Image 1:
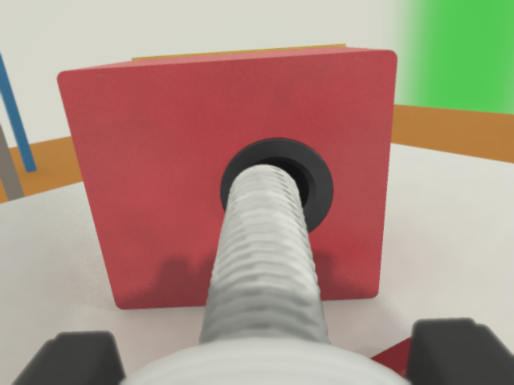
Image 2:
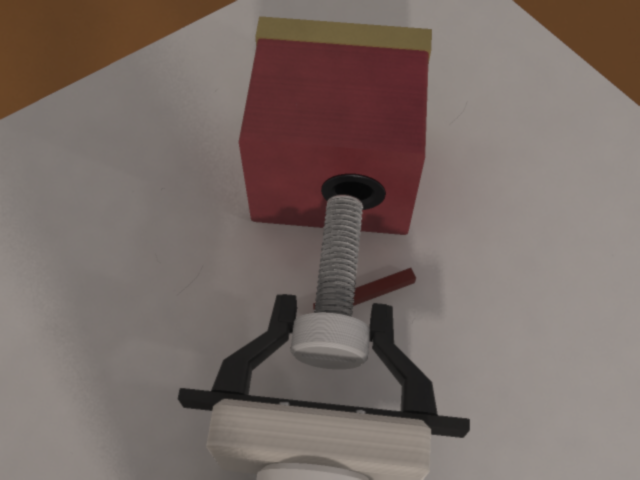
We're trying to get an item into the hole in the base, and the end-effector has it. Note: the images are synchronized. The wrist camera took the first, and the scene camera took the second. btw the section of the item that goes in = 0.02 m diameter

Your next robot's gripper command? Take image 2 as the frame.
Shift the item 4.0 mm right and 3.7 mm to the far side. Then push it straight in.

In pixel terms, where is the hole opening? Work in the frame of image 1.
(276, 194)

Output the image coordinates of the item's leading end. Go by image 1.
(263, 195)

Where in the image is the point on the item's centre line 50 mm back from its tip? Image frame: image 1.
(264, 324)

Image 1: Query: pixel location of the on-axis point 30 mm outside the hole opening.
(282, 243)

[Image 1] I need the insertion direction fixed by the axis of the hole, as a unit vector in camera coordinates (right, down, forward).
[0.01, -0.38, 0.92]

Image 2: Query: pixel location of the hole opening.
(353, 193)

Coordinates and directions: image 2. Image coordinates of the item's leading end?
(344, 203)

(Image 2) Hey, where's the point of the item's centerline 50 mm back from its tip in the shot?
(335, 288)

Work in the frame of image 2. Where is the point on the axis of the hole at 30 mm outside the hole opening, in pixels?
(348, 241)

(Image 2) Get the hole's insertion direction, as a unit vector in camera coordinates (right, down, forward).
[0.10, -0.87, 0.48]

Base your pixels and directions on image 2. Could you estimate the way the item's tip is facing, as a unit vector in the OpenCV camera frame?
[0.11, -0.88, 0.45]

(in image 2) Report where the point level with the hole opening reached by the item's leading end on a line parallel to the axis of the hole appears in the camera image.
(346, 189)

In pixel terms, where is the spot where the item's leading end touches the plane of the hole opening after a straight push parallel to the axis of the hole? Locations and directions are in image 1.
(263, 184)
